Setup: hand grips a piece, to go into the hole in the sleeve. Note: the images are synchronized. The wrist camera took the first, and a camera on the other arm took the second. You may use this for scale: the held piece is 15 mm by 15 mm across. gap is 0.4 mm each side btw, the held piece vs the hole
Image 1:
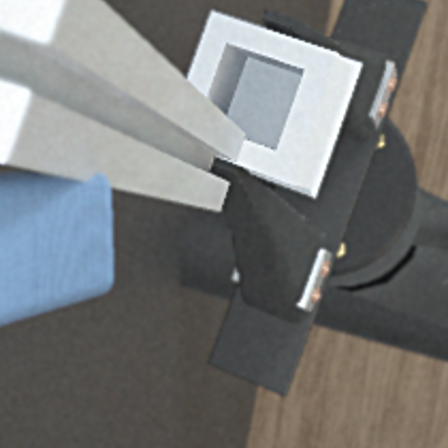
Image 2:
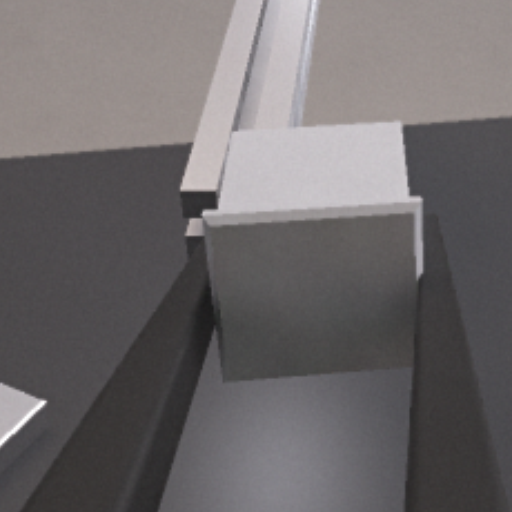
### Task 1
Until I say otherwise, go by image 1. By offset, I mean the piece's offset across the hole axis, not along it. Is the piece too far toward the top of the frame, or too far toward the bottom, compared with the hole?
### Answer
Too far toward the bottom
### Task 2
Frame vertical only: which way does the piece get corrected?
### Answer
Toward the top
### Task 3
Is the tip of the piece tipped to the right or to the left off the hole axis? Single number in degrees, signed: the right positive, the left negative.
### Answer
-6
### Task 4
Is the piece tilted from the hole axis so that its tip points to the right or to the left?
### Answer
Left
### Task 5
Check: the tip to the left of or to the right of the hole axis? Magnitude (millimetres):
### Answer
10 mm left
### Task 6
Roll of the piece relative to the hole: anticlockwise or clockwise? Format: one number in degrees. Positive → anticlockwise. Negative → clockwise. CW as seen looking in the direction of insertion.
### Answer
+2
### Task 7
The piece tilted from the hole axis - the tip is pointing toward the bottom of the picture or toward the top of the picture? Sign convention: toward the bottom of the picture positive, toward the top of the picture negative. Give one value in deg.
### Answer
+1
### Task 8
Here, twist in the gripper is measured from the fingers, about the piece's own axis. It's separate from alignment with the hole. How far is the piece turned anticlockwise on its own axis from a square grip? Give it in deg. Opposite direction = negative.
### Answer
-20
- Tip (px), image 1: (195, 159)
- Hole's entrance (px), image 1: (250, 96)
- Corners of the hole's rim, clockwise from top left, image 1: (226, 42), (304, 69), (276, 150), (197, 122)
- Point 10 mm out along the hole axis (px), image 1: (239, 90)
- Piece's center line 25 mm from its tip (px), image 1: (173, 148)
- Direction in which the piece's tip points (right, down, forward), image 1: [0.14, 0.19, 0.97]
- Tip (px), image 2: (232, 226)
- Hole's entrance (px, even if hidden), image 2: (322, 195)
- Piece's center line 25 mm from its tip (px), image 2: (252, 131)
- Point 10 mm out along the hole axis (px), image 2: (323, 160)
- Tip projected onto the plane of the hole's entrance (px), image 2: (231, 231)
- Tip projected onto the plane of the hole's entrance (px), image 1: (196, 160)
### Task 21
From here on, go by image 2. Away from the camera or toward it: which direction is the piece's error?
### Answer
Away from the camera.
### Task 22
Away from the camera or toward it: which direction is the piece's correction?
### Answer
Toward the camera.
